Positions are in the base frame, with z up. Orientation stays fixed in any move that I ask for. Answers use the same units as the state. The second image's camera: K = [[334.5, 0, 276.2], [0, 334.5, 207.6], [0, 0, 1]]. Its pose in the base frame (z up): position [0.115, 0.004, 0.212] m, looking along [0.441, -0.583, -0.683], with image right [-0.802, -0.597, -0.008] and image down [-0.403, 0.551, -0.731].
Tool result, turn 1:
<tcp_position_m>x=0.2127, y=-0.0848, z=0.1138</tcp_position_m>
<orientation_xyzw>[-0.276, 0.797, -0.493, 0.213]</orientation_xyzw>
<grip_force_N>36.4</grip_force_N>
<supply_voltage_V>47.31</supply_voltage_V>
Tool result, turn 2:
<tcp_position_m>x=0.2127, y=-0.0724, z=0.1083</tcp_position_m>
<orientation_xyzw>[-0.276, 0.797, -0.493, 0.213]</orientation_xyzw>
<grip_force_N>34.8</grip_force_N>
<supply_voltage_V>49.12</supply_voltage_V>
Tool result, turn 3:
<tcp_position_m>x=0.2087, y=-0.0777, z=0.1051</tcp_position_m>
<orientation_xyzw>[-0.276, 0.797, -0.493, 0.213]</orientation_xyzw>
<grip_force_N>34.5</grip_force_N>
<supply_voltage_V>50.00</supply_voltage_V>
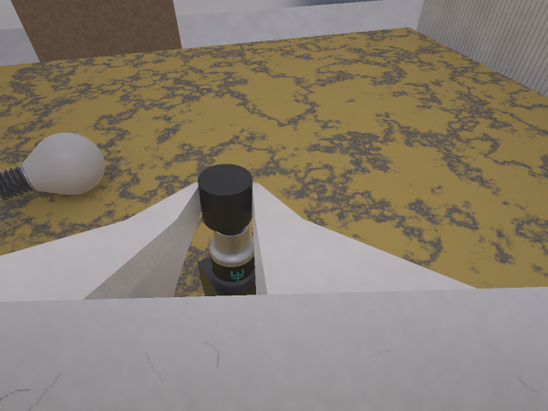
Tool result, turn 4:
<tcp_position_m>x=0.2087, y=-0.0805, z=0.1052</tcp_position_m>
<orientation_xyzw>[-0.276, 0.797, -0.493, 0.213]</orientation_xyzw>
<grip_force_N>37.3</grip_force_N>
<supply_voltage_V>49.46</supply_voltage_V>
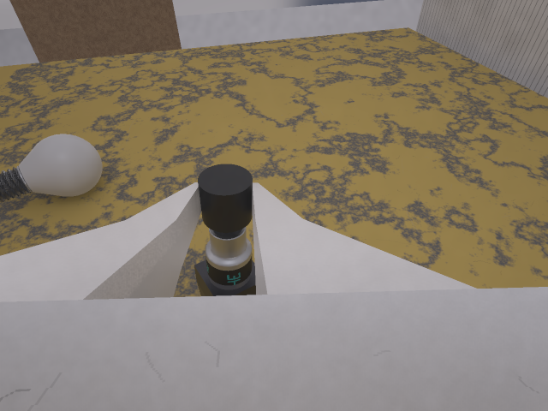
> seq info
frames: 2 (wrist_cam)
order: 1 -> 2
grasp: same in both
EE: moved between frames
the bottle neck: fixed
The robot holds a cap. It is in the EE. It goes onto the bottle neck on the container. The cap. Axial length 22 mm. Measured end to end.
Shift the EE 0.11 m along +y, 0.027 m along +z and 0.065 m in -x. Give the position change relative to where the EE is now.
x=-0.0650, y=0.1100, z=0.0270

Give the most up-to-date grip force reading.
37.3 N

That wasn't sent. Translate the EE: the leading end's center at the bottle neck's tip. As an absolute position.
x=0.2092, y=-0.0799, z=0.0980
